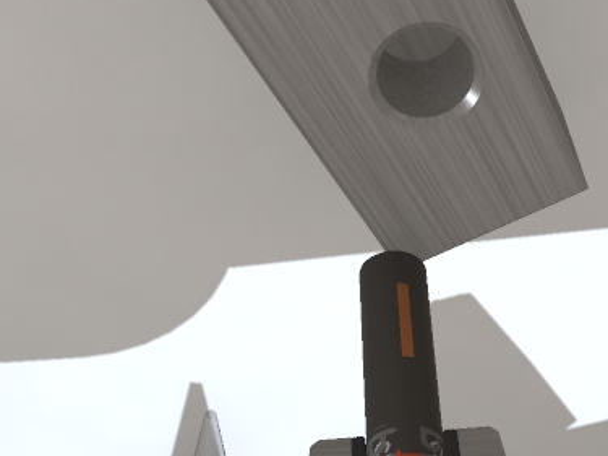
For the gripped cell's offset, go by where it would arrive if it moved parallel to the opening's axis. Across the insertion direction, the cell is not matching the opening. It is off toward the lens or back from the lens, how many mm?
Back from the lens, 31.1 mm.
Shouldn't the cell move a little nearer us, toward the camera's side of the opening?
Yes
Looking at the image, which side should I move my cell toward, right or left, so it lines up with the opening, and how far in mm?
Right, 7.8 mm
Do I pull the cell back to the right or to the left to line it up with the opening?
right
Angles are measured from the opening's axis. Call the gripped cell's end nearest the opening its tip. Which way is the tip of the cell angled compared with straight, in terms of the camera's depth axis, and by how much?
Toward the camera, 6°
